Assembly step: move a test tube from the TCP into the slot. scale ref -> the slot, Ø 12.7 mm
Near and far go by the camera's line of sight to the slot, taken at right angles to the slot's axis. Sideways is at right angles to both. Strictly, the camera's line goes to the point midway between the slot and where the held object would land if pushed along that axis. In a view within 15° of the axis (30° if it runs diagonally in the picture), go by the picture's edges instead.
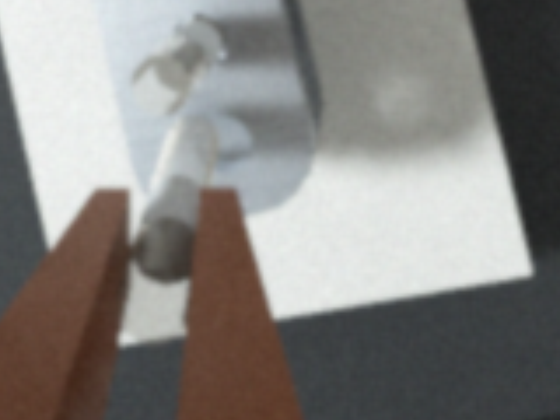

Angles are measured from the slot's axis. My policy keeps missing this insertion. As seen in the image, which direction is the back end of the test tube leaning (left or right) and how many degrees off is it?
Right, 6 degrees
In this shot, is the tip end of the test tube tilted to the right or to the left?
It's tilted to the left.
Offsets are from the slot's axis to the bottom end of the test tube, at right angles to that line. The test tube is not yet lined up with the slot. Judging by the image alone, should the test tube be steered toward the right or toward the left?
Toward the right
